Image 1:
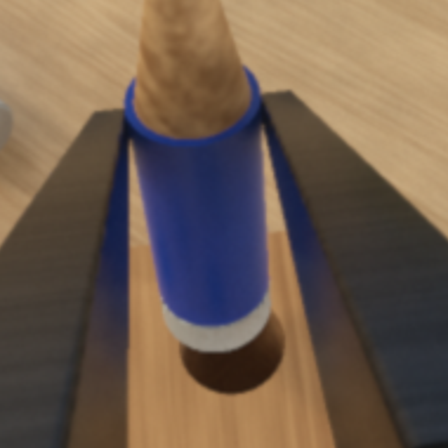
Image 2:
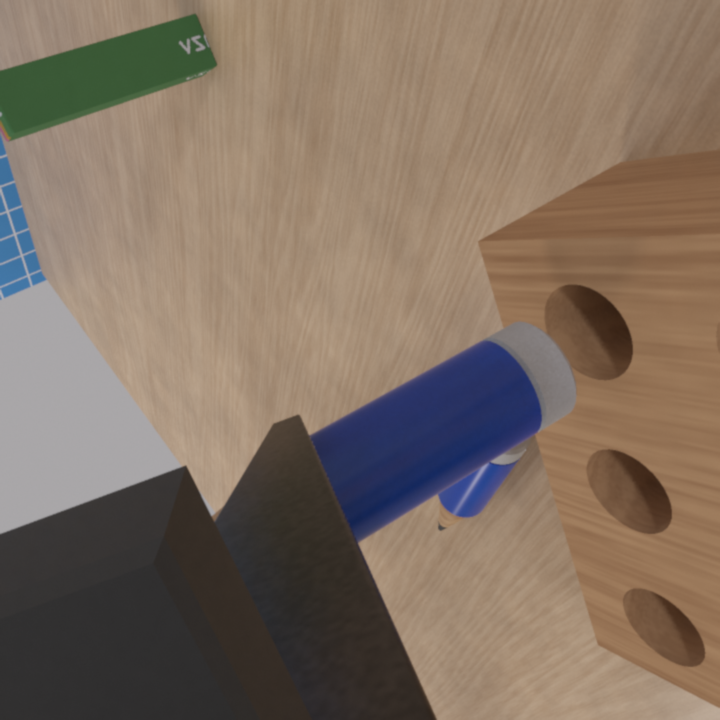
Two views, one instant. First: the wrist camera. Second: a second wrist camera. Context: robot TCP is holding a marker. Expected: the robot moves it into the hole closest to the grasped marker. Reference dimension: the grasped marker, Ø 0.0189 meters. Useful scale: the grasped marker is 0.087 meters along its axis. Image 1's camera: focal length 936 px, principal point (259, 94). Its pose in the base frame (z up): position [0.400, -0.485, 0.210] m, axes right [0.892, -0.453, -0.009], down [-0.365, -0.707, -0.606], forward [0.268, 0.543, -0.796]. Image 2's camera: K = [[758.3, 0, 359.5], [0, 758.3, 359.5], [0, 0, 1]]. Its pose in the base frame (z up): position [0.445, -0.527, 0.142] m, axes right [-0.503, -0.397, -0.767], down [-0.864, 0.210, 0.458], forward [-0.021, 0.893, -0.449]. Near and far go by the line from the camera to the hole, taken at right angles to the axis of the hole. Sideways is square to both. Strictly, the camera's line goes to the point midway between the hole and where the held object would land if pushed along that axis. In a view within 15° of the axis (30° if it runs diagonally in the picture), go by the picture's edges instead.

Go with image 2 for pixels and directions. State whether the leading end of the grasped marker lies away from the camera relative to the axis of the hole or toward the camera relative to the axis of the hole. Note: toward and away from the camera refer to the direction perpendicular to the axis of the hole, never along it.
away
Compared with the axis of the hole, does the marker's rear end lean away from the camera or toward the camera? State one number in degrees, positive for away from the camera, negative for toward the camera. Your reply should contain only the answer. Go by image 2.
8
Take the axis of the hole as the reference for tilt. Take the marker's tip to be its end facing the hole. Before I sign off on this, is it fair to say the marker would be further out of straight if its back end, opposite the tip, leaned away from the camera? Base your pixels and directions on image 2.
Yes
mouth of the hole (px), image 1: (232, 342)
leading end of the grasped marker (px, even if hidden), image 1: (217, 307)
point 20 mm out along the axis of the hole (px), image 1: (228, 294)
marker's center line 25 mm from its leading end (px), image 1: (206, 217)
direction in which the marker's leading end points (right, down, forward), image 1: [0.04, 0.72, 0.69]
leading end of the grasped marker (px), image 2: (542, 366)
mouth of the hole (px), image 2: (586, 333)
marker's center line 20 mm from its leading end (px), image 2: (453, 418)
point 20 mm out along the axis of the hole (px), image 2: (512, 385)
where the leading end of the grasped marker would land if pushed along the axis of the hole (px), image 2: (577, 342)
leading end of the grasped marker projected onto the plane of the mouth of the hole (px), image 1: (219, 329)
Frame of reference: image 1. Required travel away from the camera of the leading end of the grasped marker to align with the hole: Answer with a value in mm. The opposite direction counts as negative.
-2.6
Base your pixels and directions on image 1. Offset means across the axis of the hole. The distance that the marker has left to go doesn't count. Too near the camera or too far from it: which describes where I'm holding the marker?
Too far from it.
